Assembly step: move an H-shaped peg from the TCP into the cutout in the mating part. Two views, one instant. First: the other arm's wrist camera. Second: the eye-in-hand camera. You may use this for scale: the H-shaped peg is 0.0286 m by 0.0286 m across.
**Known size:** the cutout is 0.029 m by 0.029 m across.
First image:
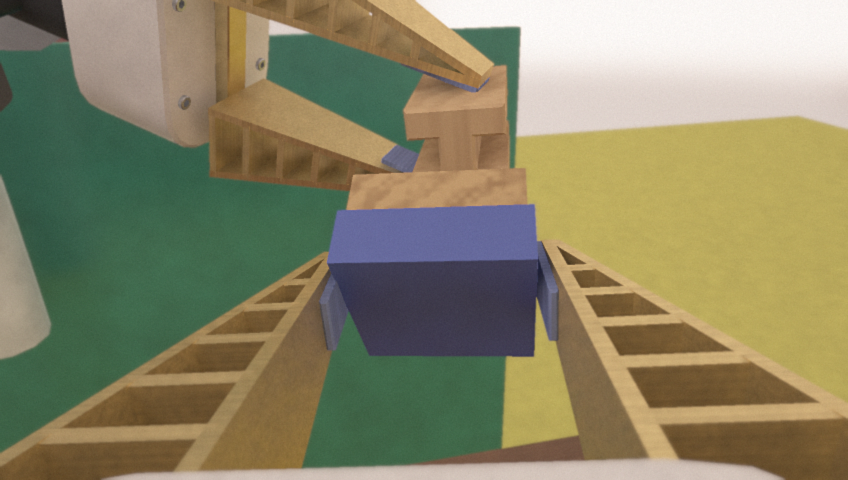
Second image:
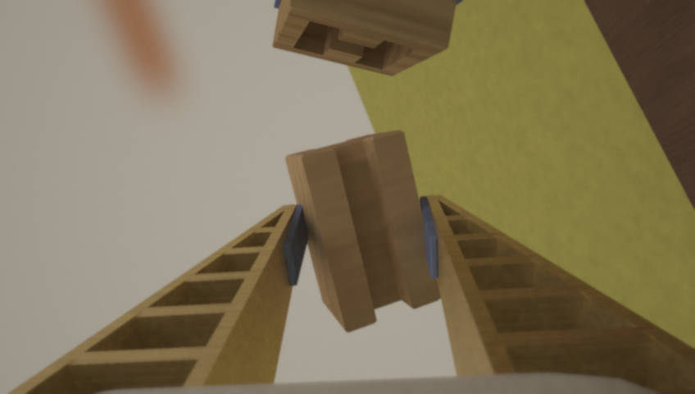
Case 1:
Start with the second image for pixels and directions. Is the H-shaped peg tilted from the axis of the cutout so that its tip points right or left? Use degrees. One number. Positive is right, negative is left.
-24

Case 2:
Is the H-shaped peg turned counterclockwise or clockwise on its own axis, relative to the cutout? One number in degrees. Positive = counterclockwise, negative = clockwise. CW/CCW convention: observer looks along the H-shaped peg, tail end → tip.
-1

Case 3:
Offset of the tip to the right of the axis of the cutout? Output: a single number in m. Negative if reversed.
0.001

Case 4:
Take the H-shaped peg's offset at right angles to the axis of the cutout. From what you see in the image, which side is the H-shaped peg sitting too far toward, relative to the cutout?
The right

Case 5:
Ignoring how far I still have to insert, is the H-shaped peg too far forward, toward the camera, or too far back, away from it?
It's too far back.

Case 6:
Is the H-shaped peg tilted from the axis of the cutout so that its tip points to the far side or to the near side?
Near side

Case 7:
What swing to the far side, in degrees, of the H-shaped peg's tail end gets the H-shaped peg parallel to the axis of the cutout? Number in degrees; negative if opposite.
-6

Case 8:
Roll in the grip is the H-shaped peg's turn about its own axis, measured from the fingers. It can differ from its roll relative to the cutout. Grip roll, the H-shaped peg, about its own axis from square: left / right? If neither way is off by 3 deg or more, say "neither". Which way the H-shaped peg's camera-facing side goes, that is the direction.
Right
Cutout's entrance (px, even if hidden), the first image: [446, 224]
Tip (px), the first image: [457, 156]
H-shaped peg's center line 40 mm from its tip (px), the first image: [466, 115]
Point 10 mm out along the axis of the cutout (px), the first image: [448, 195]
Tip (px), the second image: [339, 143]
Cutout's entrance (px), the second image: [350, 48]
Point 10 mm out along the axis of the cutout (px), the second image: [344, 83]
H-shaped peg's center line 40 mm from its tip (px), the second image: [371, 274]
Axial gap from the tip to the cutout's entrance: 0.027 m
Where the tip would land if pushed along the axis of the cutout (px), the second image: [355, 51]
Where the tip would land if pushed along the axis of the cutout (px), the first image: [453, 228]

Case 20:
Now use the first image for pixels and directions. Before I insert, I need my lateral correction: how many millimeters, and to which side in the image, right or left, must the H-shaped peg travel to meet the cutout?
2 mm, left

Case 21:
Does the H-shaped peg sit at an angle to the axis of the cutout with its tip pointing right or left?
Left

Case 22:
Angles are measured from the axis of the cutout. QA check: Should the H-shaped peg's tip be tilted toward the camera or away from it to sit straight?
The tip should be tilted 24° away from the camera.

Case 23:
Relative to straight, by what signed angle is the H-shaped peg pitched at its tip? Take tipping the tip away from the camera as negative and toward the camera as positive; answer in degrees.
+24°
